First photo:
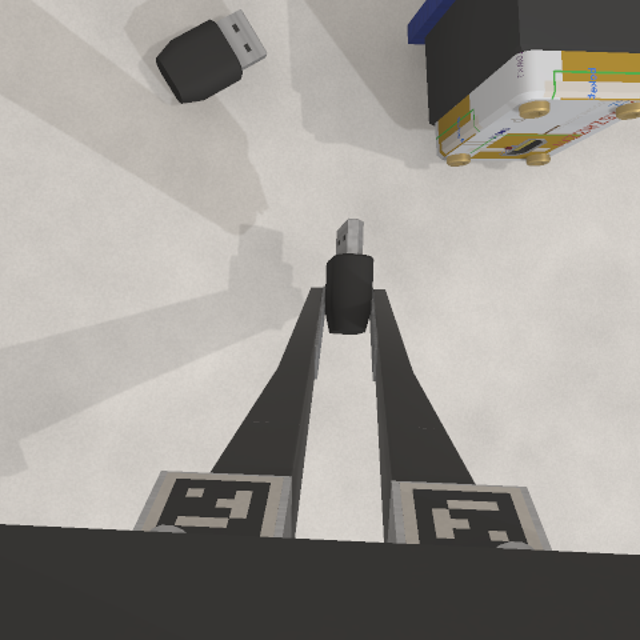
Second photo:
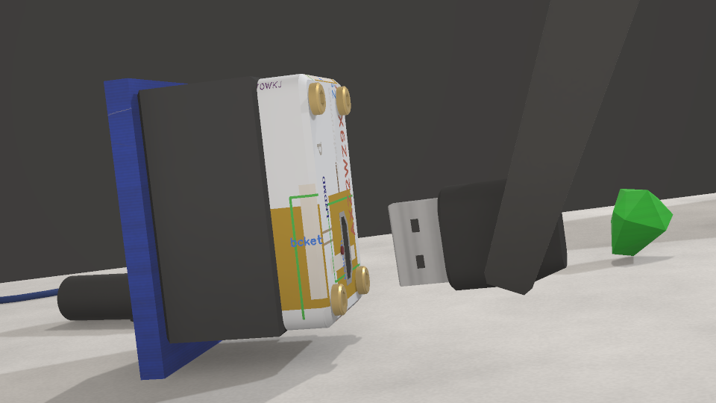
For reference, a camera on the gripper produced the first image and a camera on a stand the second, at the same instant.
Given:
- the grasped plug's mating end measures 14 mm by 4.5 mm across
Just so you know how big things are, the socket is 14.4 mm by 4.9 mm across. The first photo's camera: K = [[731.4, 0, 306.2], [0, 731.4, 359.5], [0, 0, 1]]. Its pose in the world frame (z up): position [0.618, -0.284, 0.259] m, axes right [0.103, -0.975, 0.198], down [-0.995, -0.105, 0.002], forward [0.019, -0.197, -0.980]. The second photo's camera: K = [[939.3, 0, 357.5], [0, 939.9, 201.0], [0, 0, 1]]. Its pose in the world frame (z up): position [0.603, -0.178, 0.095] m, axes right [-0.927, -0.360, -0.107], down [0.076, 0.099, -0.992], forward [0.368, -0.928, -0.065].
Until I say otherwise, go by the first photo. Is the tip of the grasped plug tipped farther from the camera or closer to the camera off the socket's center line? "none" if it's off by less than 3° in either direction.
Farther
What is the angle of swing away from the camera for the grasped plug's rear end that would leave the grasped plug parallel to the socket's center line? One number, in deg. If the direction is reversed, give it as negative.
+4
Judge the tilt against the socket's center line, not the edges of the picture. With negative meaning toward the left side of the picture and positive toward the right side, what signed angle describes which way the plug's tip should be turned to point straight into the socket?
-5°
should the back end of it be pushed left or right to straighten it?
right
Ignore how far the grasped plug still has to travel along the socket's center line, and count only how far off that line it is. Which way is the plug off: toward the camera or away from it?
Toward the camera, 26 mm.
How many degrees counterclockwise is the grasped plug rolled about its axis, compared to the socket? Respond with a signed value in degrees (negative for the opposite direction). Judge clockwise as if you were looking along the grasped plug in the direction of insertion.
+2
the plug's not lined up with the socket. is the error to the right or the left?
to the left
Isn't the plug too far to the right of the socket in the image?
No
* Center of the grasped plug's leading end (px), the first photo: (350, 224)
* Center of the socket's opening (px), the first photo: (525, 147)
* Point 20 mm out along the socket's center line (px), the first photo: (529, 219)
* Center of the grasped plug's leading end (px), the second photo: (396, 243)
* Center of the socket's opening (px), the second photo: (346, 247)
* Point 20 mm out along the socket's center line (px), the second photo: (431, 240)
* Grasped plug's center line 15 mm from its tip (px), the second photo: (483, 234)
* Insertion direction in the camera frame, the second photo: [-0.97, 0.09, 0.22]
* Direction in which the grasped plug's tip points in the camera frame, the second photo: [-0.94, 0.12, 0.31]
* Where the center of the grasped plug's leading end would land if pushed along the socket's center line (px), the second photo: (276, 253)
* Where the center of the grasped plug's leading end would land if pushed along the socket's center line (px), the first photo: (346, 140)
